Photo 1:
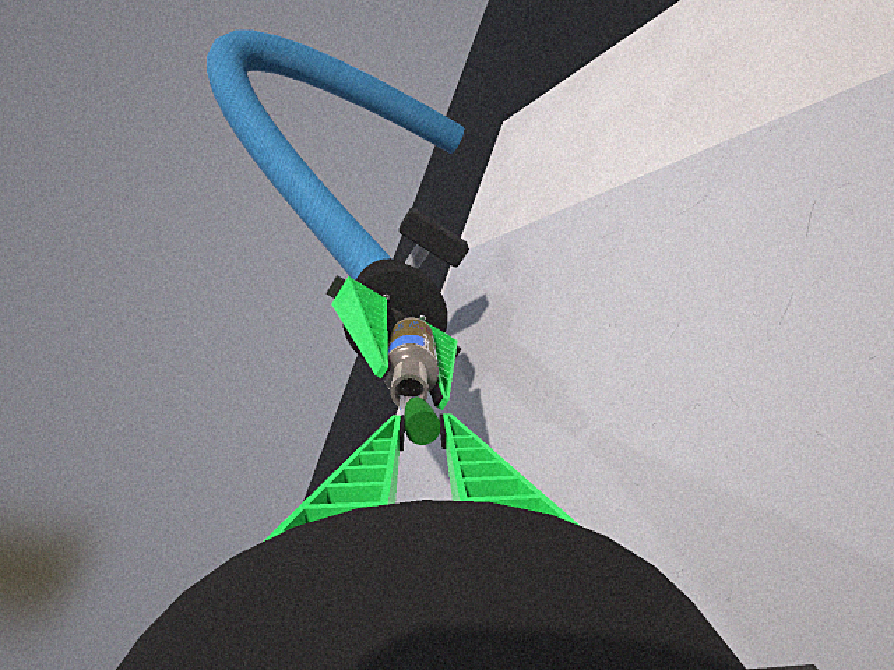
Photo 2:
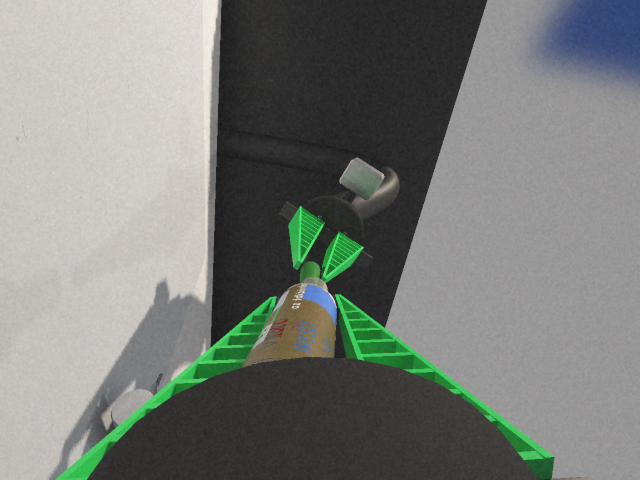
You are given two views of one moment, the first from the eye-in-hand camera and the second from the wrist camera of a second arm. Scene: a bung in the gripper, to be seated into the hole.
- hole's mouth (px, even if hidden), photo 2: (313, 290)
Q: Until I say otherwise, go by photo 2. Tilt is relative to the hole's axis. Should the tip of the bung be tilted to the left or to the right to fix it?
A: The tip should be tilted to the left.
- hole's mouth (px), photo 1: (409, 392)
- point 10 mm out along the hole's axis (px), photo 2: (314, 285)
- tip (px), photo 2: (308, 285)
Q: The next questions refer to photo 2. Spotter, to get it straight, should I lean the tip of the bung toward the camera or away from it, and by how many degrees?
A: Toward the camera, 6°
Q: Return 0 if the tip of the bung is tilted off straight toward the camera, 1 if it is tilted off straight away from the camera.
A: 1
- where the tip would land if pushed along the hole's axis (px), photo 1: (416, 397)
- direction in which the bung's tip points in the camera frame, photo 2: [-0.02, 0.30, -0.95]
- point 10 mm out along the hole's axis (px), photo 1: (409, 400)
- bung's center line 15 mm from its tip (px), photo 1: (420, 419)
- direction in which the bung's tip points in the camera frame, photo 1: [-0.17, -0.16, 0.97]
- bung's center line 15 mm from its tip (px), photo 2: (309, 276)
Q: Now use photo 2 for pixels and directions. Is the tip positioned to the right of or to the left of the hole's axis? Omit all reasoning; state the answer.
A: left
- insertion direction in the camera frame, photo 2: [-0.08, 0.18, -0.98]
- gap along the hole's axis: 12.7 mm
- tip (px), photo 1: (416, 408)
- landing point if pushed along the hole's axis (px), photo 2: (306, 291)
